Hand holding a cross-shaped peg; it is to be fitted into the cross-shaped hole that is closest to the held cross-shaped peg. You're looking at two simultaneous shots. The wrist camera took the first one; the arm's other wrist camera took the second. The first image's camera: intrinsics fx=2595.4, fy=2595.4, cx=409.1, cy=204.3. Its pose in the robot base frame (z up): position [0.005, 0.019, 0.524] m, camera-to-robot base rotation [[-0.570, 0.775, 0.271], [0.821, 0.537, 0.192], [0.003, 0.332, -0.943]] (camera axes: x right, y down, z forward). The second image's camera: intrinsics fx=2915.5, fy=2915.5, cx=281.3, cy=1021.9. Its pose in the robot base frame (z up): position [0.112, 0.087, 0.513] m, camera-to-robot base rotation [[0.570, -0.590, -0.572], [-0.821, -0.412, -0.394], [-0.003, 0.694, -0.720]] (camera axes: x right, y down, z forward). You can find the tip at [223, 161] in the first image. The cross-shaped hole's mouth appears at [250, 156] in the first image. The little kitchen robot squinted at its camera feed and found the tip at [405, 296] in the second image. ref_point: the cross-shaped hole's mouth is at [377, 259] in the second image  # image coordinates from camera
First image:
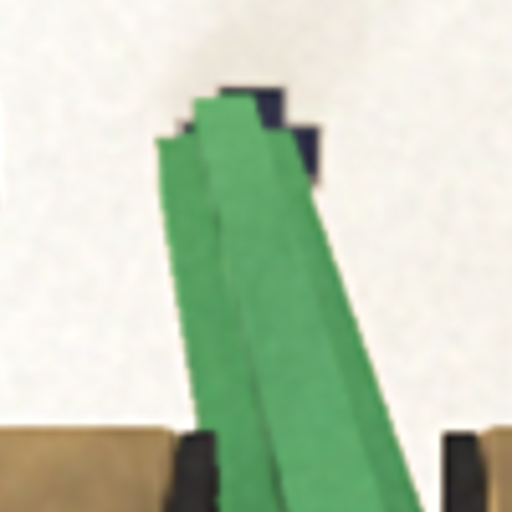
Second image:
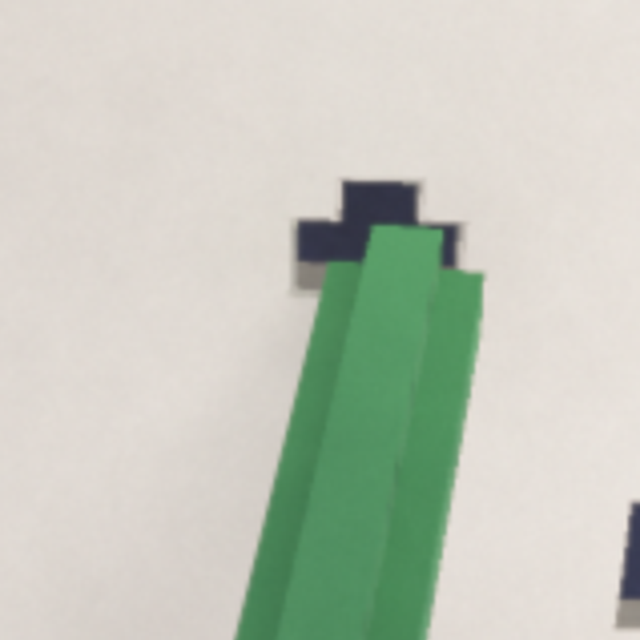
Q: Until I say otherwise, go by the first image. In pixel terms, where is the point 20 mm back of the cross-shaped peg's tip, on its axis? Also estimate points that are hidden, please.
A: [252, 272]
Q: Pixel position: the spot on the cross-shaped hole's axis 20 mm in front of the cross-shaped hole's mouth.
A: [229, 275]
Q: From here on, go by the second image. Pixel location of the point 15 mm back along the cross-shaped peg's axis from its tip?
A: [370, 461]
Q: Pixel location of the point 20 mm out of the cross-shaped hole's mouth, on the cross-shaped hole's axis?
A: [386, 473]
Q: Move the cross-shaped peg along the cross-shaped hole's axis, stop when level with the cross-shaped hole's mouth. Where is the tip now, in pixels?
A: [404, 270]
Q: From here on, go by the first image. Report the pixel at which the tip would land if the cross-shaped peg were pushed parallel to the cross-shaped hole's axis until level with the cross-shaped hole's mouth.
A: [226, 147]
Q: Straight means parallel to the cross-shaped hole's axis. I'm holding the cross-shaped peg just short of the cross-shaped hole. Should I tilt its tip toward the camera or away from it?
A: Toward the camera.
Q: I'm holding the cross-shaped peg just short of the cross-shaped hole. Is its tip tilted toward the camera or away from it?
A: Away from the camera.
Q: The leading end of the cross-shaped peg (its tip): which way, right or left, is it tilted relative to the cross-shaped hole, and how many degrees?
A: Left, 8°
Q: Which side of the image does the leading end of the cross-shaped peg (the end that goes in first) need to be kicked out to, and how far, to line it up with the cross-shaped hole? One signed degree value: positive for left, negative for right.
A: -8°
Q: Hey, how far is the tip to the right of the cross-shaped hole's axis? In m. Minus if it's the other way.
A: -0.002
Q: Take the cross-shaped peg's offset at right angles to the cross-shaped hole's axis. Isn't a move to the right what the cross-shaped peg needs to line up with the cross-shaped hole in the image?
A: Yes
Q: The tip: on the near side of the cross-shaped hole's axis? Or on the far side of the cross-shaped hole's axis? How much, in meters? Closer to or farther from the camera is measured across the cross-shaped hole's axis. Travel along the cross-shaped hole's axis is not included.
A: 0.000 m
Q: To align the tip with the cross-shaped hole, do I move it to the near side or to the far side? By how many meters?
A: 0.000 m
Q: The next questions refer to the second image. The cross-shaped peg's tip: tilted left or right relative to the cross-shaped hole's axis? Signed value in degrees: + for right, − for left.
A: 8
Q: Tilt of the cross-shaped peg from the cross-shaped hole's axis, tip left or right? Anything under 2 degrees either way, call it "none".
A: right
